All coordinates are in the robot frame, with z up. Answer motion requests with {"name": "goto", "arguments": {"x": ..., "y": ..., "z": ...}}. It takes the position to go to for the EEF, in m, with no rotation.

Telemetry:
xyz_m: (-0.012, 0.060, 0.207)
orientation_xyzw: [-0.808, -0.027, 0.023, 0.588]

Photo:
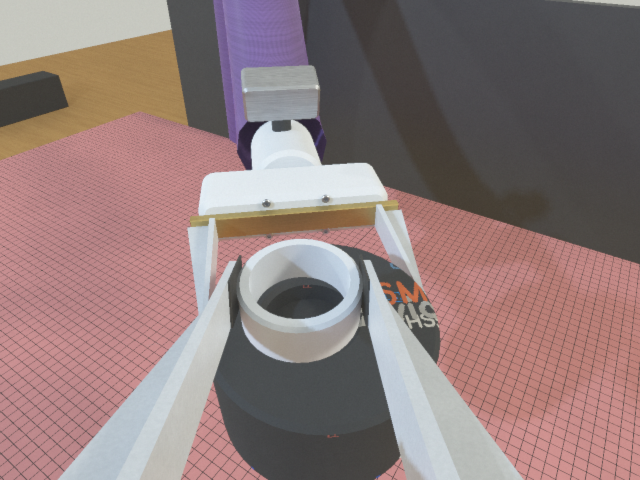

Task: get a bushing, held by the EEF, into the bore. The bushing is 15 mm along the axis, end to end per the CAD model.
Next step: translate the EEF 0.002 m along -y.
{"name": "goto", "arguments": {"x": -0.012, "y": 0.058, "z": 0.207}}
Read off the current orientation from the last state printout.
[-0.808, -0.027, 0.023, 0.588]
